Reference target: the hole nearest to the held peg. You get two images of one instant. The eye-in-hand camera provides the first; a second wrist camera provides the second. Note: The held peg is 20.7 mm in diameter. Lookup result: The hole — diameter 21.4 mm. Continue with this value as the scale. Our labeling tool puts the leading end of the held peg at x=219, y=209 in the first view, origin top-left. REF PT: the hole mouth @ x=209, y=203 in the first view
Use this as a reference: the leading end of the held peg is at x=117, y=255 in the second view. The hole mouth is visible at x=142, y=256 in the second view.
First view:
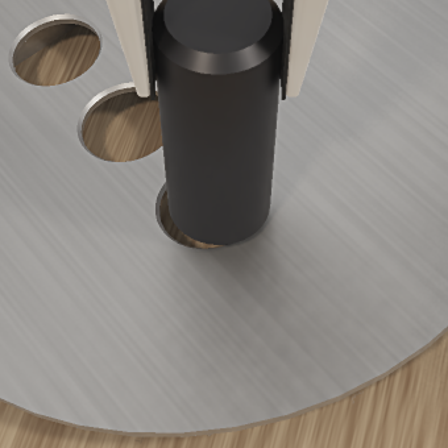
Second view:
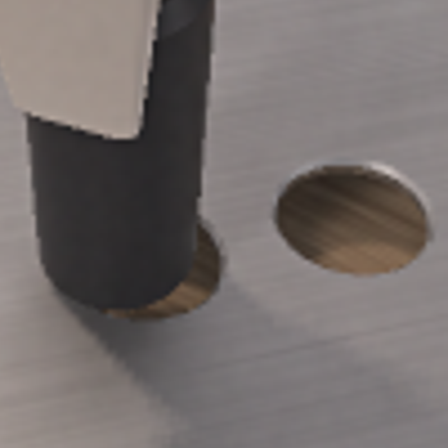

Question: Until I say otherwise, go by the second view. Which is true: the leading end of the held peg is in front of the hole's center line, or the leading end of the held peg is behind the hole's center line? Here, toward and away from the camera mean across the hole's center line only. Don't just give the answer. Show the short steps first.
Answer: The second view: tip at x=117, y=255, hole at x=142, y=256
The first view: tip at x=219, y=209, hole at x=209, y=203
Let g be the gap along the axis, d the offset away from the second view's camera, and s the offset to the right in the second view
s ≈ -3.3 mm
In the second view it looks -0.1 mm out along the axis: 0.72 g + 0.7 d + 0.01 s = -0.1
In the first view it looks 1.8 mm across the axis (right is positive): -0.99 d - 0.11 s = 1.8
Solving: g = 1.3 mm, d = -1.5 mm
Final answer: in front

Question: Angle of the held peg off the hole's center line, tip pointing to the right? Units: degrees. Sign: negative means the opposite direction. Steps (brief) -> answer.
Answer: Tip at x=117, y=255
10 mm back along its center line: x=116, y=203
If it were straight, that would be at x=120, y=196
The difference has a component of 3.0 px to the left
At about 8.0 px/mm, that's 3.0 / 8.0 = 0.4 mm
Its tail end leans asin(0.4 / 10) = 2° that way, so its tip points to the right
Final answer: 2

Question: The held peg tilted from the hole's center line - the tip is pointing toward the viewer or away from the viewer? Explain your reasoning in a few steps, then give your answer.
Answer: Tip at x=117, y=255
10 mm back along its center line: x=116, y=203
If it were straight, that would be at x=120, y=196
The difference has a component of 7.1 px toward the viewer
At about 5.62 px/mm, that's 7.1 / 5.62 = 1.3 mm
Its tail end leans asin(1.3 / 10) = 7° that way, so its tip points away from the viewer
Final answer: away
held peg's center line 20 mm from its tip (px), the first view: x=218, y=138
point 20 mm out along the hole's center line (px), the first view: x=193, y=133
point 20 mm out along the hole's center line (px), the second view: x=151, y=133
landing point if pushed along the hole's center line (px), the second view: x=116, y=262
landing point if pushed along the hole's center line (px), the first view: x=220, y=213

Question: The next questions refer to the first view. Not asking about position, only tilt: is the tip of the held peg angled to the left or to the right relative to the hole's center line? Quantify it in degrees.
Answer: 7° left

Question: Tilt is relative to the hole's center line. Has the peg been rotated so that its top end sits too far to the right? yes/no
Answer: yes
